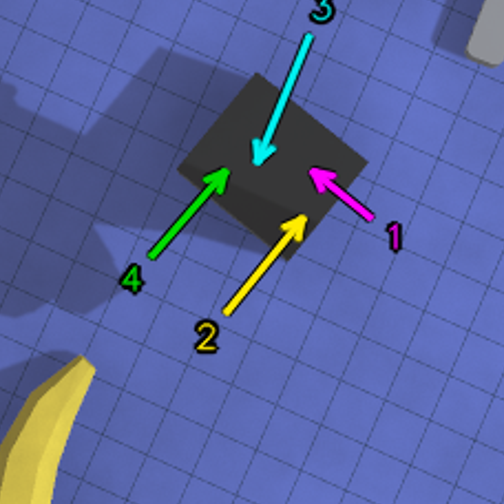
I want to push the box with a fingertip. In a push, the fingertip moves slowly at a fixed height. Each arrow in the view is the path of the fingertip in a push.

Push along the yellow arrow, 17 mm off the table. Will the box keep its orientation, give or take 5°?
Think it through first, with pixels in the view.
The push goes from (226, 312) to (302, 219).
In the view, it goes mostly up.
The center of mass is at (272, 168).
The push's line passes right of the center of mass.
Pushing up, right of the center of mass, turns it counterclockwise.
Answer: No
